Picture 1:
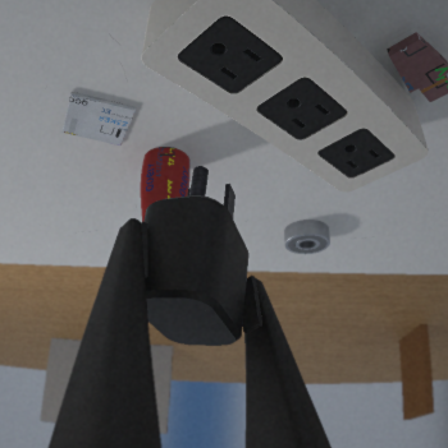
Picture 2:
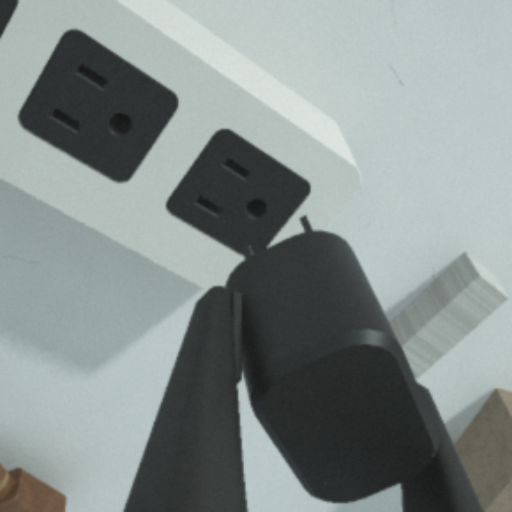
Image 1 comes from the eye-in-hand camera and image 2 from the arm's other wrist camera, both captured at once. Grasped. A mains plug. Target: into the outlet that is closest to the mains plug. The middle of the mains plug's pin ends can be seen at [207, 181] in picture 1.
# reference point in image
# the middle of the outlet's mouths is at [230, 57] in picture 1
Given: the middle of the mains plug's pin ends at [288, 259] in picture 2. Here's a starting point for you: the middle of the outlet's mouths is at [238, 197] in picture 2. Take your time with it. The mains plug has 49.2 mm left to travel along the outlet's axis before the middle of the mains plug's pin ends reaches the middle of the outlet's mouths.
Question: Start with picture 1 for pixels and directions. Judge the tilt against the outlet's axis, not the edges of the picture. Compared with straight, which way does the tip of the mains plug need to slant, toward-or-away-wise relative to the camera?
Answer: Toward the camera
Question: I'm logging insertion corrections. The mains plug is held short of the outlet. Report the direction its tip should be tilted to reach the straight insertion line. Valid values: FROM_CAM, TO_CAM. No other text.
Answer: TO_CAM
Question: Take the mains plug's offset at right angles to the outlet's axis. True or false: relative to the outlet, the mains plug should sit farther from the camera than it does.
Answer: False
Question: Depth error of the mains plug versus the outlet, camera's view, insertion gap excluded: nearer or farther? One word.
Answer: farther
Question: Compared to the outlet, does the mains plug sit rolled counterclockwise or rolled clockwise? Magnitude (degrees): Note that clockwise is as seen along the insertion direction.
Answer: 30° clockwise
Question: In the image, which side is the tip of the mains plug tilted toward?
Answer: Right
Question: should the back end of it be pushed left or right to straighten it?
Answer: right
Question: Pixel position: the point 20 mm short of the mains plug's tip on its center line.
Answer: [199, 234]
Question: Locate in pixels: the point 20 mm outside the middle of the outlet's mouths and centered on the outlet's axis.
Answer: [231, 95]
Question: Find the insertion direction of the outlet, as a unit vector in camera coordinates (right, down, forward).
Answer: [0.07, -0.90, 0.43]
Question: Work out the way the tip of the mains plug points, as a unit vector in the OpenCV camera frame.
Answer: [0.15, -0.86, 0.48]
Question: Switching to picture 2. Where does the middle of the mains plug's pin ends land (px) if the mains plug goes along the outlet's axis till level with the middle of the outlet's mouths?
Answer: [263, 161]
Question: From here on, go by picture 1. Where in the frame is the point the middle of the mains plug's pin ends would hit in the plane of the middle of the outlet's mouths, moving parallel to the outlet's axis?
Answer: [210, 75]
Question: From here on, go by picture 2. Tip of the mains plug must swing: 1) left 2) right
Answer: 2
